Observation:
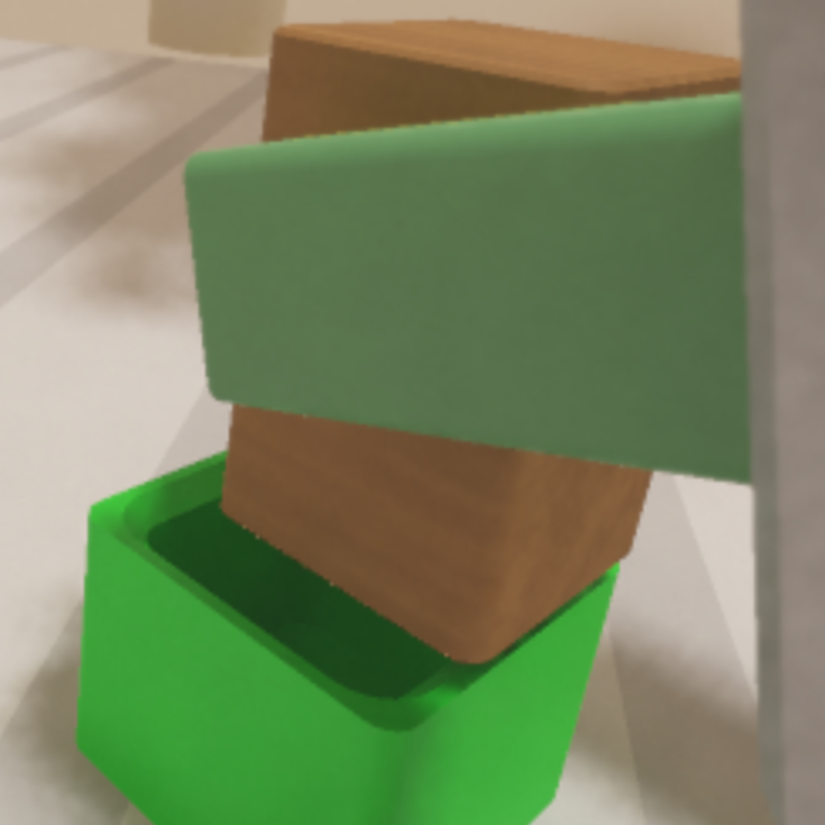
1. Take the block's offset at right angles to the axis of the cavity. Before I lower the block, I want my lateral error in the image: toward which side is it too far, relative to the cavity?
The right.
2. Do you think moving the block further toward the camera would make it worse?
Yes
